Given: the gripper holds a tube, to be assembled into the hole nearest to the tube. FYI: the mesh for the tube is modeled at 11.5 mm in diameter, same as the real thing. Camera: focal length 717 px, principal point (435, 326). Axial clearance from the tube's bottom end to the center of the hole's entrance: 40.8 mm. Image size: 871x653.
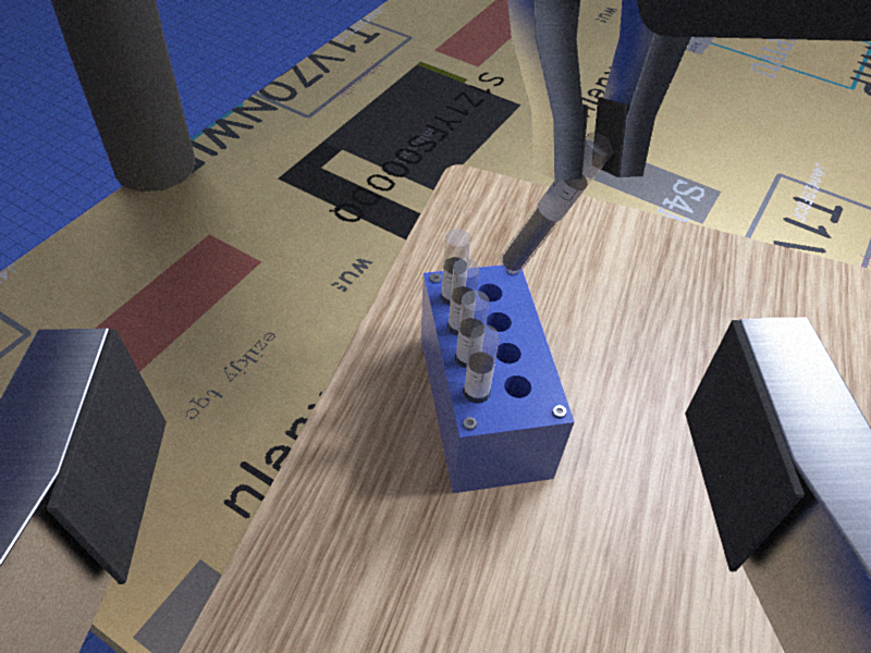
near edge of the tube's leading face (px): (508, 272)
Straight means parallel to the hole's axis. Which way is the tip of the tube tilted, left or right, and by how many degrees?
Left, 19 degrees
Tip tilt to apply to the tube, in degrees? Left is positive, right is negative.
-19°
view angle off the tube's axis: 47°
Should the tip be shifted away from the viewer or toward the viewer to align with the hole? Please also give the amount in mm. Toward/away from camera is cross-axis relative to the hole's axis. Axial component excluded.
0 mm
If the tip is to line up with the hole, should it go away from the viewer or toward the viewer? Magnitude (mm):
0 mm
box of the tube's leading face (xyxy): [499, 254, 520, 273]
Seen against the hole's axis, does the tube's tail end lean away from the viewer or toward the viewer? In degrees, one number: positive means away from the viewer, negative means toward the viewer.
-1
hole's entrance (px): (498, 321)
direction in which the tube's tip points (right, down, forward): [-0.36, 0.52, 0.78]
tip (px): (510, 264)
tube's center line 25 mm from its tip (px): (537, 228)
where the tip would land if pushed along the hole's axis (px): (500, 322)
